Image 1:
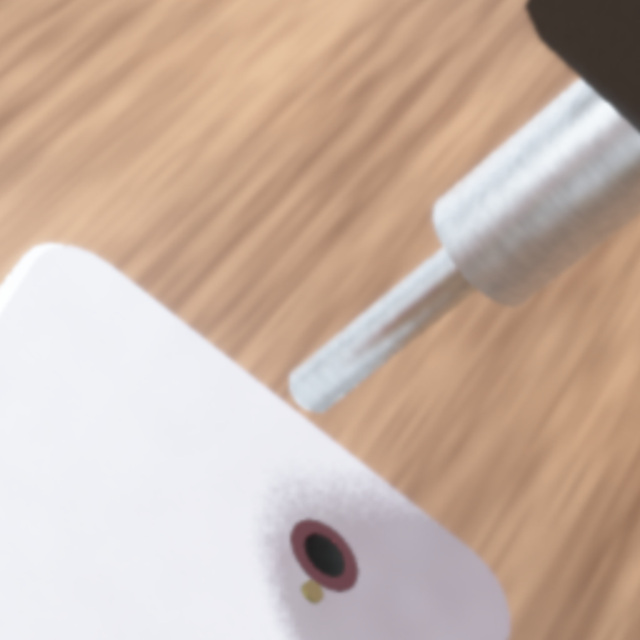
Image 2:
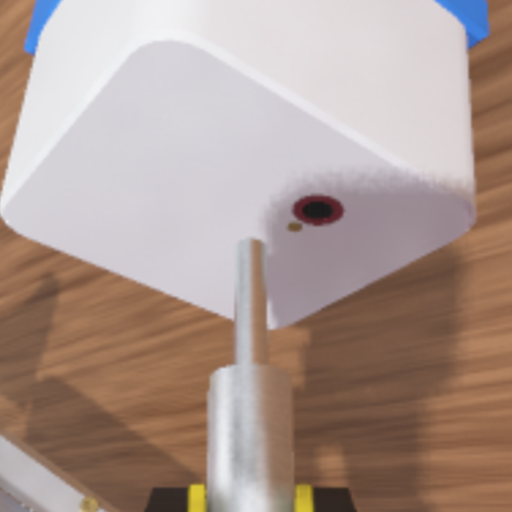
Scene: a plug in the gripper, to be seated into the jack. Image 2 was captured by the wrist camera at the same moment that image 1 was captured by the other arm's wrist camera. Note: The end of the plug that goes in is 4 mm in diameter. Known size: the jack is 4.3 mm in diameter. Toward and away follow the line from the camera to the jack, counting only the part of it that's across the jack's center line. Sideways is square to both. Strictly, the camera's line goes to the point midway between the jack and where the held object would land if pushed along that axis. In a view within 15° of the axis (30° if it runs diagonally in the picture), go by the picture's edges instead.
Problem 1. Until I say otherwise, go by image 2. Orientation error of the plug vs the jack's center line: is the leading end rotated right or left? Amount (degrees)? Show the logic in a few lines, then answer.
Leading end at (250, 243)
30 mm back along its center line: (250, 483)
If it were straight, that would be at (230, 480)
The difference has a component of 19.9 px right
At about 9.28 px/mm, that's 19.9 / 9.28 = 2.1 mm
Its tail end leans asin(2.1 / 30) = 4° that way, so its leading end points left
=> left, 4°
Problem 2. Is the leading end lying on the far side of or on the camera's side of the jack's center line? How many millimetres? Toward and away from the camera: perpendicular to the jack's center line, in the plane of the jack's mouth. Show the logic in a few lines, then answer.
Image 2: leading end at (250, 243), jack at (317, 210)
Image 1: leading end at (303, 395), jack at (324, 555)
Let g be the gap along the axis, d the offset away from image 2's camera, and s the offset to the right in image 2
s ≈ -8.4 mm
In image 2 it looks 4.2 mm out along the axis: 0.82 g + 0.58 d + 0.03 s = 4.2
In image 1 it looks 6.6 mm out along the axis: 0.81 g - 0.32 d + 0.49 s = 6.6
Solving: g = 10.4 mm, d = -7.1 mm
=> camera's side, 7.1 mm
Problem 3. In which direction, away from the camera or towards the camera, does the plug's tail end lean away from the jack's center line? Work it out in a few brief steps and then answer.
If it were straight, the plug would be seen about 57° from end-on
It's seen about 59° from end-on
Its tail end leans 59 - 57 = 2° away from the camera, so its leading end points towards the camera
=> away
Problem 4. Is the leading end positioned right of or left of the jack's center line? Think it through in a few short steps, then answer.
Leading end at (250, 243), jack at (317, 210)
Gap along the axis ≈ 10.4 mm
Pushed straight in, it lands at (256, 174)
Its miss has a component of 63.7 px left
Scale that way ≈ 7.58 px/mm
Offset = 63.7 / 7.58 = 8.4 mm
=> left
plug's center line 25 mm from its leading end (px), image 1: (561, 186)
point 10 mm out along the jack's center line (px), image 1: (406, 488)
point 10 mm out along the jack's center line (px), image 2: (315, 274)
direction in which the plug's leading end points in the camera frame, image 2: [0.00, -0.92, 0.38]
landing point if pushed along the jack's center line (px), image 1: (223, 470)
